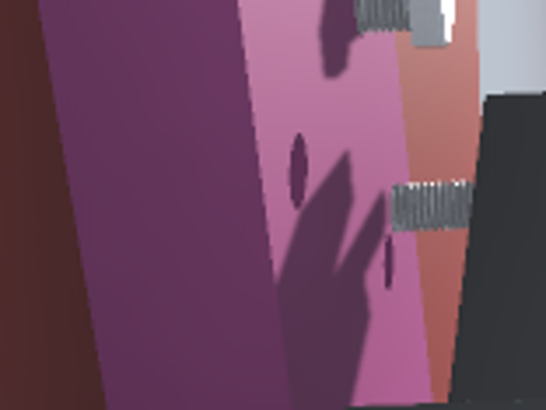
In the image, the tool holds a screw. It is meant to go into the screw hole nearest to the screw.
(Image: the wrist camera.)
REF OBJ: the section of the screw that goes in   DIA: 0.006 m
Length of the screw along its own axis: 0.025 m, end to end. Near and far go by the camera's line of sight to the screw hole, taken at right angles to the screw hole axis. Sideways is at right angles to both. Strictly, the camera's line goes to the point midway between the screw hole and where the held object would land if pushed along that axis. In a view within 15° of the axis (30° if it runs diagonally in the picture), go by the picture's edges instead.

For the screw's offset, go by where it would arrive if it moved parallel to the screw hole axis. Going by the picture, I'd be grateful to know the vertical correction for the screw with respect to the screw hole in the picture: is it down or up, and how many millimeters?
Down, 6.2 mm

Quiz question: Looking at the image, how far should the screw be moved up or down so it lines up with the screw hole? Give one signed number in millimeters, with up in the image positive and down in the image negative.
-6.2 mm

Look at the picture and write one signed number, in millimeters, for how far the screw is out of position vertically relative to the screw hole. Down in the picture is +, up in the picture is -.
-6.2 mm
